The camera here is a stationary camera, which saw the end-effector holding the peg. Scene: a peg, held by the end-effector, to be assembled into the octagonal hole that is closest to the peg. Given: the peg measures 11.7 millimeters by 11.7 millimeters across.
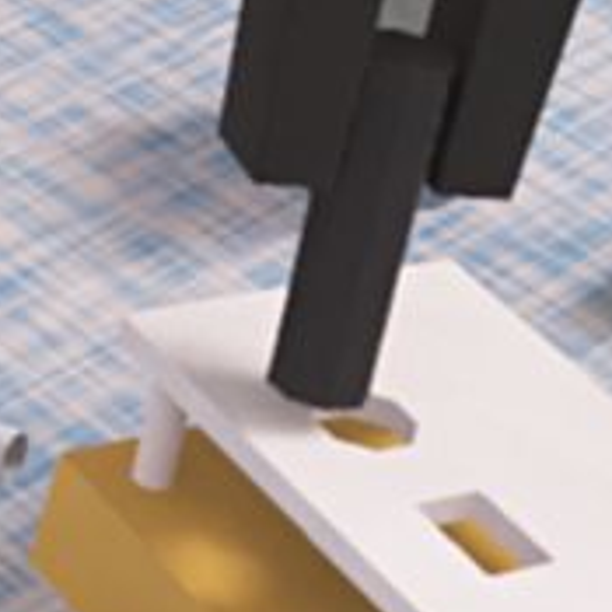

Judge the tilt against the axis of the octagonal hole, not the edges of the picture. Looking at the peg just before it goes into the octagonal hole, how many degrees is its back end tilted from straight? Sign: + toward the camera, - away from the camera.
-5°
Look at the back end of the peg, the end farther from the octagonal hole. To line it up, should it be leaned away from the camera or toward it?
Toward it
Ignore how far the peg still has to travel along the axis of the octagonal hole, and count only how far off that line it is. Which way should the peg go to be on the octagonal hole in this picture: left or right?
right
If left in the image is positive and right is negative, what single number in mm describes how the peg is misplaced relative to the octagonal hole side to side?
+6 mm
